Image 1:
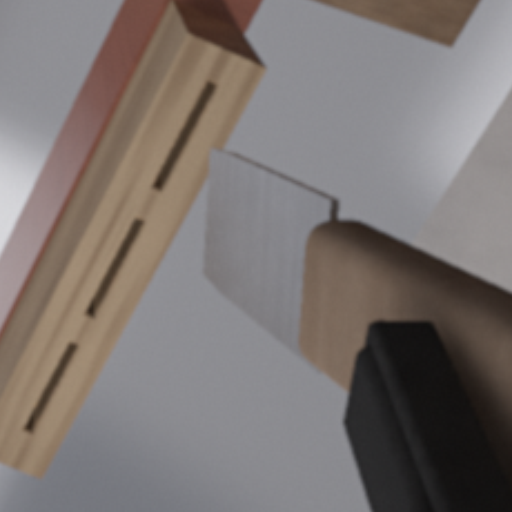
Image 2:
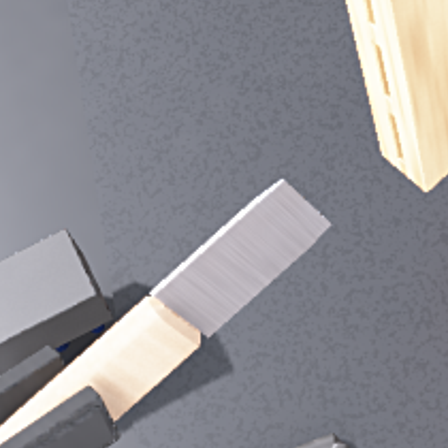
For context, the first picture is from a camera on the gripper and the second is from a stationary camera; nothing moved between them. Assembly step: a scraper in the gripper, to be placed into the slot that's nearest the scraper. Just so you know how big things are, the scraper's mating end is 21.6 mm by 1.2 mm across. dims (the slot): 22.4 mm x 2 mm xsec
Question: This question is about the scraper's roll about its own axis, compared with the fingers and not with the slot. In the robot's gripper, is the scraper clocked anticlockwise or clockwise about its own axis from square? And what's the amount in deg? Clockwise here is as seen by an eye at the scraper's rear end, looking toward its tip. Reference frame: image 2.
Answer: Clockwise, 2 deg
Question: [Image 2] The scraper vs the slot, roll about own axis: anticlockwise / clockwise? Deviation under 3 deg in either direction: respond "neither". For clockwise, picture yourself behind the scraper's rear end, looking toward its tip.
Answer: Anticlockwise
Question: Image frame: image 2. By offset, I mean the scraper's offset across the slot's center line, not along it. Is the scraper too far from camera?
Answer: No
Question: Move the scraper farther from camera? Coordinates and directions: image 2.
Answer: Yes
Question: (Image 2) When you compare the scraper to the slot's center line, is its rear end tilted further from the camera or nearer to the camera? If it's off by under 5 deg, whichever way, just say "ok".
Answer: Further
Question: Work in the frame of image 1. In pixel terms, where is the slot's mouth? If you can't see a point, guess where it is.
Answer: (184, 136)
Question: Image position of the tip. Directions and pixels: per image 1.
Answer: (208, 211)
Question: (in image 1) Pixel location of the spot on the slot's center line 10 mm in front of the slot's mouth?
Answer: (191, 156)
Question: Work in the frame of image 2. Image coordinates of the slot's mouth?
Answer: (396, 138)
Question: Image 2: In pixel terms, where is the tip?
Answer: (307, 201)
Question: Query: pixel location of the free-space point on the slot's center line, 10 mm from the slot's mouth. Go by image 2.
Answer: (365, 165)
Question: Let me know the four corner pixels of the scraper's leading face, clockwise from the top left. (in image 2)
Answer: (283, 179), (329, 222), (331, 223), (284, 180)
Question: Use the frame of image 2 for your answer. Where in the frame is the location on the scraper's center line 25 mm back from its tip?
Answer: (226, 274)
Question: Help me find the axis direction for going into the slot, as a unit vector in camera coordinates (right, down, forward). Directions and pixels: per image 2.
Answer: [0.69, -0.65, 0.32]
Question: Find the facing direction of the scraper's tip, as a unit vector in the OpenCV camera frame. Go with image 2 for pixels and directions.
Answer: [0.75, -0.67, 0.02]
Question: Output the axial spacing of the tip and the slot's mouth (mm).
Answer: 26 mm
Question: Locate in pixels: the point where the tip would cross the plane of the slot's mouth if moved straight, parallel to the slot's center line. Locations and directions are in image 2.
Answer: (389, 128)
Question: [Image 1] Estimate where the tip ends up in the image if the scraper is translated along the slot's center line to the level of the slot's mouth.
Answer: (188, 150)
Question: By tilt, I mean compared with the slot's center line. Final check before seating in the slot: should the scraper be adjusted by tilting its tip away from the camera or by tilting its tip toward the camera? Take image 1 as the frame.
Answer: It should be adjusted by tilting its tip 6° toward the camera.
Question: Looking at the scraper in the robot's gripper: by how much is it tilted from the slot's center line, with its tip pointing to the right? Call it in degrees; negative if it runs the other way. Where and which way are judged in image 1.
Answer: -16
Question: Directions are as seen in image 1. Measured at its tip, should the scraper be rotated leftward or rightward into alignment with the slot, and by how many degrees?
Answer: Rightward, 16°
